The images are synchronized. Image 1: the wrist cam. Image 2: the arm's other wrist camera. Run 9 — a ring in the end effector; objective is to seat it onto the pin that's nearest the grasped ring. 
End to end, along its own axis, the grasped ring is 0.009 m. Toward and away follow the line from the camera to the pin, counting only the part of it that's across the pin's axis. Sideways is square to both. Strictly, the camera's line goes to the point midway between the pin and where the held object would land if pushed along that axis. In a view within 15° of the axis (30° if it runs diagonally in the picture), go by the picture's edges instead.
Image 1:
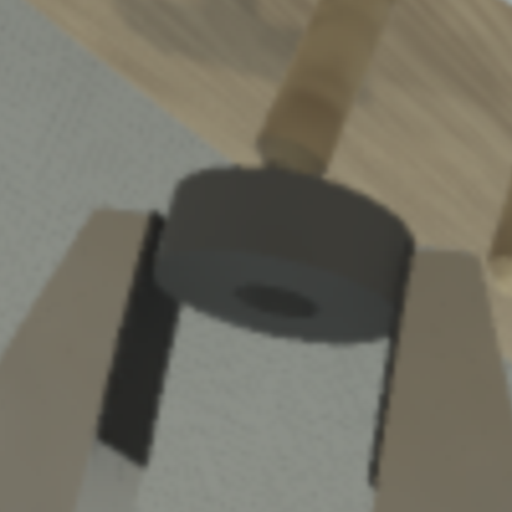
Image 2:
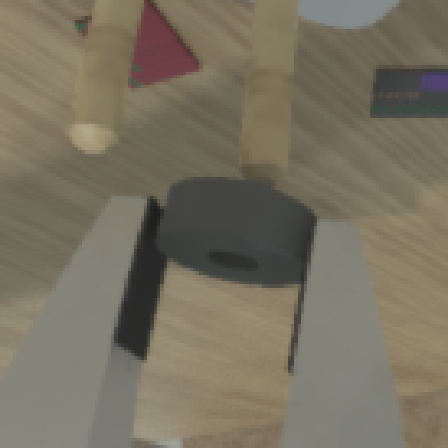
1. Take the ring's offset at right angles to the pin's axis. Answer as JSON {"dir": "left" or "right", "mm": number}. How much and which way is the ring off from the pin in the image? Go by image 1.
{"dir": "right", "mm": 3}
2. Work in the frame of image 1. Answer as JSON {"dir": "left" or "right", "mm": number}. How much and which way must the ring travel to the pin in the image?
{"dir": "left", "mm": 3}
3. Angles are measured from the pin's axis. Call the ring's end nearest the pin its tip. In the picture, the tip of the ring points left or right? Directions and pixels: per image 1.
left
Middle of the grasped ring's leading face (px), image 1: (293,221)
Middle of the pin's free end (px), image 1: (284,172)
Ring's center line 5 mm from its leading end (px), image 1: (284,264)
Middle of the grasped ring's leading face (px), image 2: (243,211)
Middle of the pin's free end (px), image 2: (262,182)
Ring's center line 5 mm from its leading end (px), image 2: (237,237)
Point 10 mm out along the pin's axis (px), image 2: (259,236)
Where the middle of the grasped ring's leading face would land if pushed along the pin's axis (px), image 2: (245,182)
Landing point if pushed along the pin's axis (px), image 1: (310,179)
